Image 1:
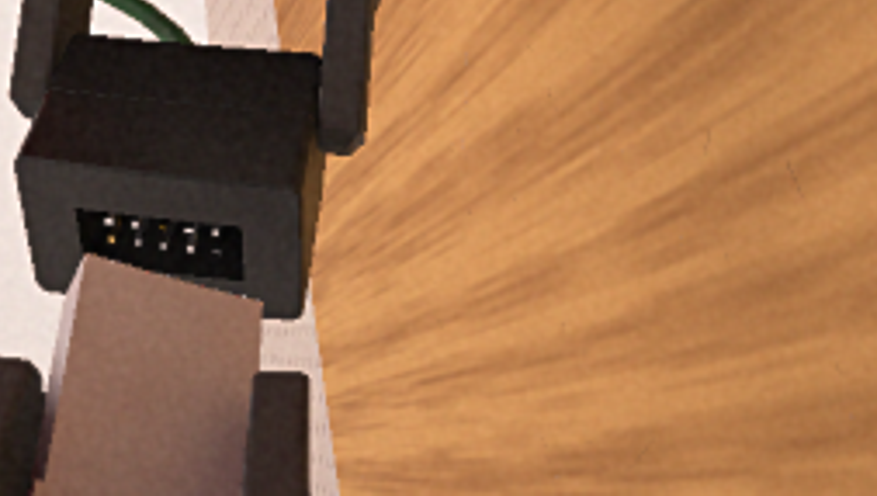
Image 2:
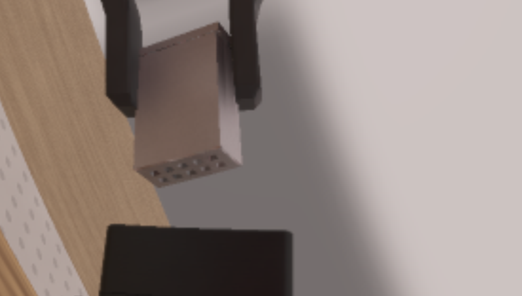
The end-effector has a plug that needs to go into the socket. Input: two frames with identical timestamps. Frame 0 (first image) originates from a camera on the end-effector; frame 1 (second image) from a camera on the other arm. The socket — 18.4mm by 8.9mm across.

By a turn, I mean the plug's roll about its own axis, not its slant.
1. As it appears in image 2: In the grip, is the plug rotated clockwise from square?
No
